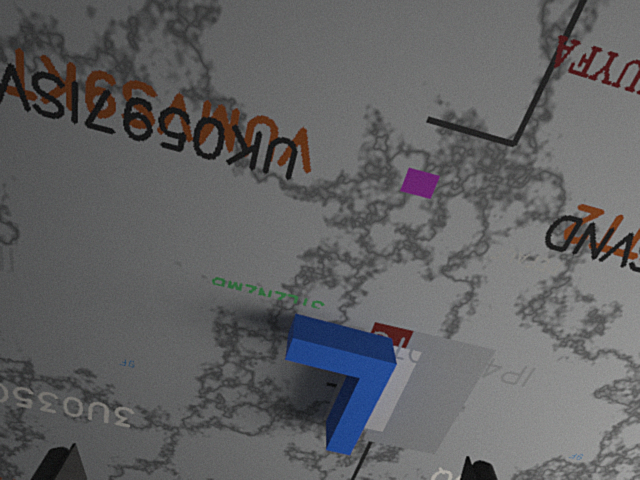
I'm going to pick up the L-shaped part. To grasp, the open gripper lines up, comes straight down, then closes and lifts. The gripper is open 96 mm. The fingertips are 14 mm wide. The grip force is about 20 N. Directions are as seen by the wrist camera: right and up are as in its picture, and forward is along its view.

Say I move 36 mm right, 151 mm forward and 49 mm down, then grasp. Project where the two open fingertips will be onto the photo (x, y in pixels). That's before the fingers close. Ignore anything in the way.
(279, 417) and (441, 422)

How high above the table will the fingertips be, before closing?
10 mm

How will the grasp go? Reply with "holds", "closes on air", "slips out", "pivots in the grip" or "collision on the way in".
holds
